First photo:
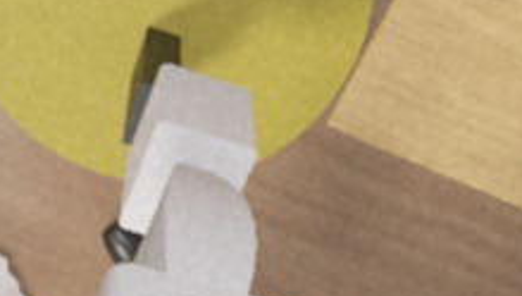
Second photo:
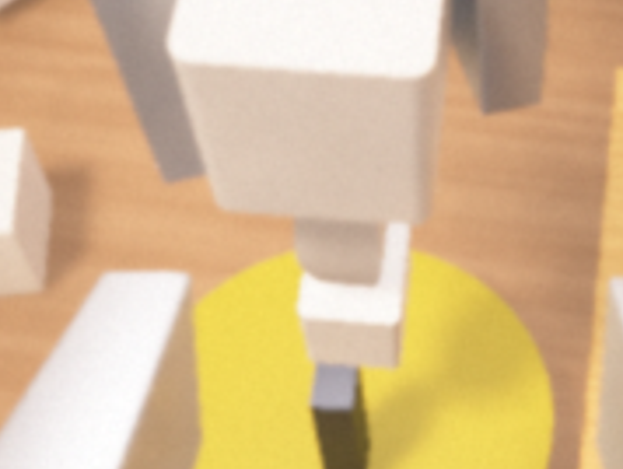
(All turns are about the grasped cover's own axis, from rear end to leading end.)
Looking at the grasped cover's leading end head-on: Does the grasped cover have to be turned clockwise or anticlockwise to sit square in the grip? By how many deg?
19.5° clockwise
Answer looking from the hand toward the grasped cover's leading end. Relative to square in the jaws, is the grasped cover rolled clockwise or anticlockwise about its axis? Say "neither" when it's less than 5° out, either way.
Clockwise
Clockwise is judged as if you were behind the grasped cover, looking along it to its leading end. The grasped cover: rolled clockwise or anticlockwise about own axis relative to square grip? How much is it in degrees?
19.5° clockwise
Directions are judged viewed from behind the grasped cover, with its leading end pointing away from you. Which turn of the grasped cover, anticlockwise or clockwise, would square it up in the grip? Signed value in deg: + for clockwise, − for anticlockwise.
-19.5
